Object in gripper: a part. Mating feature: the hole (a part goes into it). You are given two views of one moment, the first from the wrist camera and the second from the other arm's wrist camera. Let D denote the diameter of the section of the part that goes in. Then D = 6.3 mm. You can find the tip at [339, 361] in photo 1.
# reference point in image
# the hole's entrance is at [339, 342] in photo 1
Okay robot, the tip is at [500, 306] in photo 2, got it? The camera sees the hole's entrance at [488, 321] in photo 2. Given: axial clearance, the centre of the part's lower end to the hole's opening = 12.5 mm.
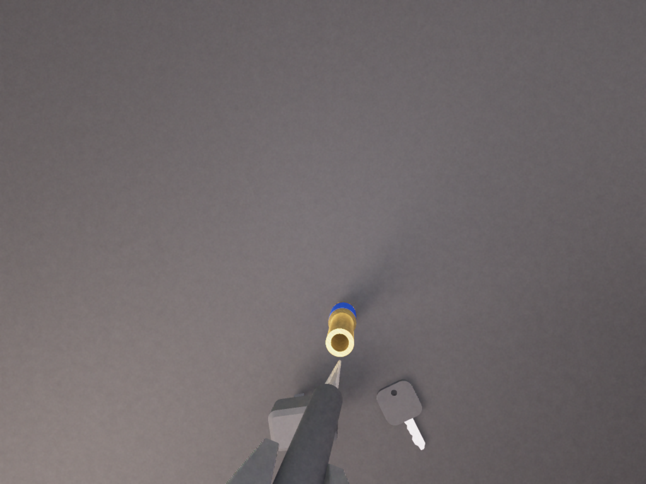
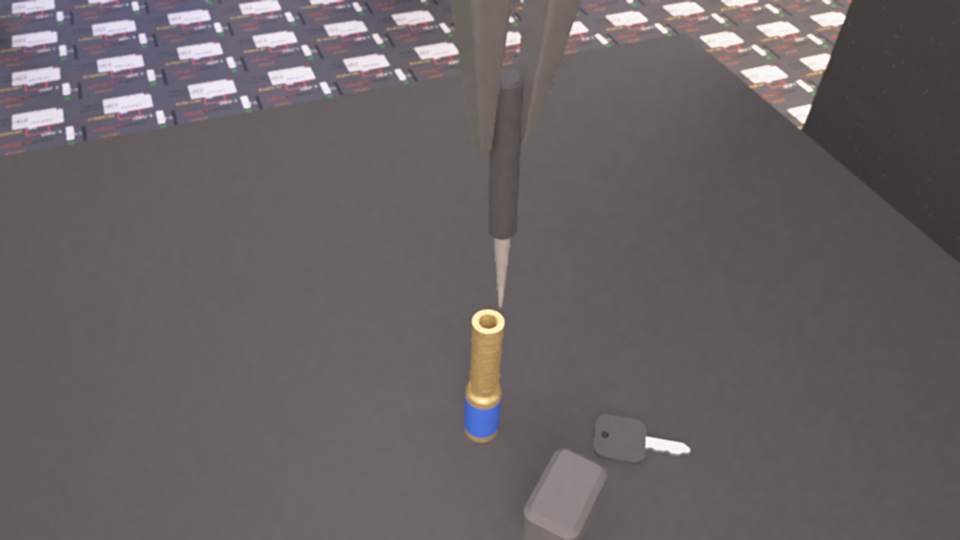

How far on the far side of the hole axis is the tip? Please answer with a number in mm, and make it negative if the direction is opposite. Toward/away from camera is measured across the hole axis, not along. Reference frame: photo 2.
-2.6

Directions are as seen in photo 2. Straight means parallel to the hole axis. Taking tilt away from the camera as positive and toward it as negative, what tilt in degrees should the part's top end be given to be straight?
+3°

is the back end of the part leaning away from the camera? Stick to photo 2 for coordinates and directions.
no

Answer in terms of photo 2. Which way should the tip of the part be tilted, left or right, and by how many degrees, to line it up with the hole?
Left, 2 degrees

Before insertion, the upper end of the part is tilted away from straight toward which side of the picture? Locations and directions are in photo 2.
Left
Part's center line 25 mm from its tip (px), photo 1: [333, 380]
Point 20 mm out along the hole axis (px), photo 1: [338, 354]
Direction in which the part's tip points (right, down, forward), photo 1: [0.13, 0.00, 0.99]
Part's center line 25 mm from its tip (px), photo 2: [501, 263]
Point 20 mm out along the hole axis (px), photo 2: [490, 287]
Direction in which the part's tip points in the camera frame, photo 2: [0.00, 0.67, 0.74]
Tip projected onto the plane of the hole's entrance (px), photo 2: [498, 327]
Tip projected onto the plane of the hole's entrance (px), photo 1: [340, 353]
